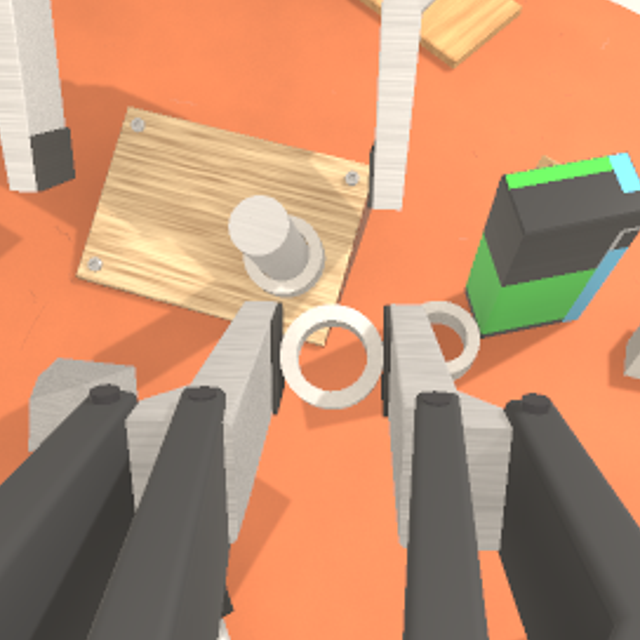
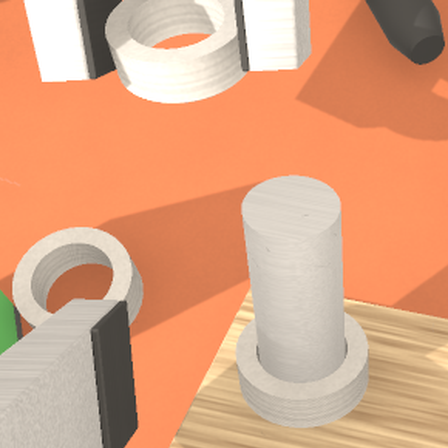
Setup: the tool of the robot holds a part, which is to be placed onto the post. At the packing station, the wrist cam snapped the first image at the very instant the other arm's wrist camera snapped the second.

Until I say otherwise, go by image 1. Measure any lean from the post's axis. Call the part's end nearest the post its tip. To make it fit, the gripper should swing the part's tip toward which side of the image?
Right
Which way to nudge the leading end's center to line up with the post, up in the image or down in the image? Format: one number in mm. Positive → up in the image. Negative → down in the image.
34.1
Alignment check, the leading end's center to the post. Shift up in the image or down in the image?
Up
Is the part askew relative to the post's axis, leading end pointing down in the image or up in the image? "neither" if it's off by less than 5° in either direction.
neither
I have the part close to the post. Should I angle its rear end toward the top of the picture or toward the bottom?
Bottom
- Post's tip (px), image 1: [258, 225]
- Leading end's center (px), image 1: [332, 360]
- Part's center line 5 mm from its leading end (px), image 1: [332, 357]
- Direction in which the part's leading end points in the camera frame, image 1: [0.02, 0.15, 0.99]
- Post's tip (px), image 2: [291, 206]
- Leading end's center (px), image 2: [186, 61]
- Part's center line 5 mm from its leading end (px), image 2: [180, 35]
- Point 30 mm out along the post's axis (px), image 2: [277, 31]
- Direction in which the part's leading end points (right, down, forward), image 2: [0.04, 0.61, 0.79]
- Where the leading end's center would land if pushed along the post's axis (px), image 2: [189, 80]
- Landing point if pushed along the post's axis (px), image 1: [334, 361]
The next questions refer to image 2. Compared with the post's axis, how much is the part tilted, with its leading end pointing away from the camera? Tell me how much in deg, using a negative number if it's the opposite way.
3
